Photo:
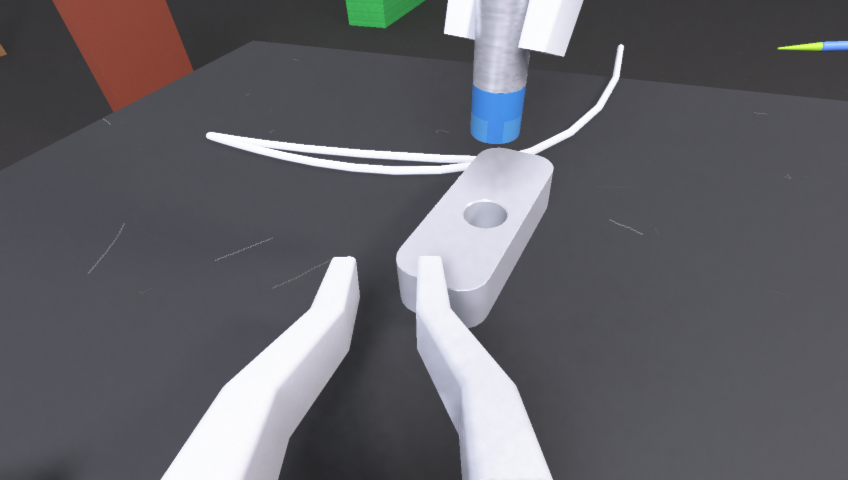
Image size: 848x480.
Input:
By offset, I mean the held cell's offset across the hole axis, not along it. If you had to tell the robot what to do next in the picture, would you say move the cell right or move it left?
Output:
I'd say move it left.

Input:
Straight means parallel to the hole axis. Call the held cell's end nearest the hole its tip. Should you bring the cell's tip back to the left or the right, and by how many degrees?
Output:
The right, 2°

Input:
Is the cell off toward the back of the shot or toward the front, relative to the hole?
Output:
Toward the front

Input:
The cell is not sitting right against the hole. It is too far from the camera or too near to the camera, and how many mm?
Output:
Too near to the camera, by 2.5 mm.

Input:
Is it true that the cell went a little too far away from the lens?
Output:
No
